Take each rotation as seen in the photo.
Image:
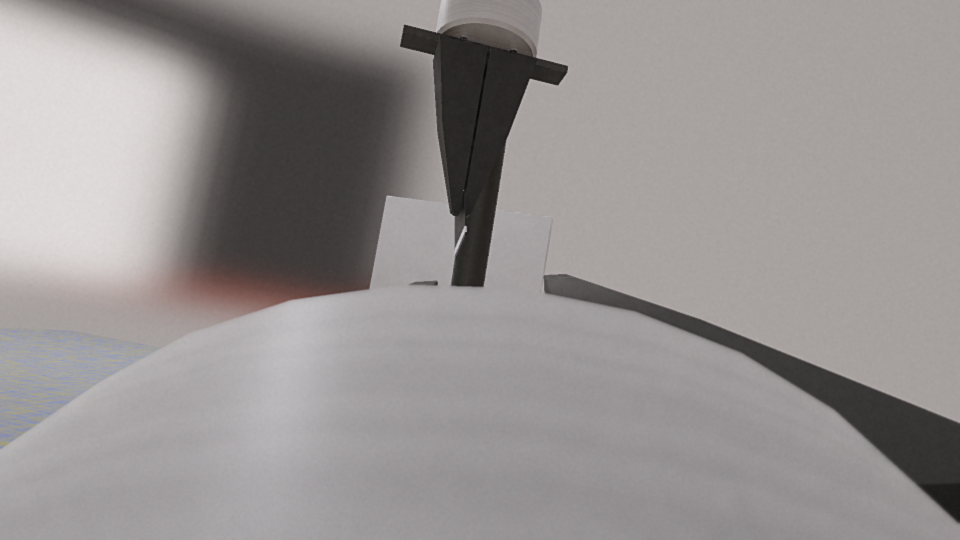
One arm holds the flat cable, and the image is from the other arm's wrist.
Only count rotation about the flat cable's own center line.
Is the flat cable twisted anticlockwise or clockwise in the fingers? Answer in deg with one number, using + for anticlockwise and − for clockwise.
-5
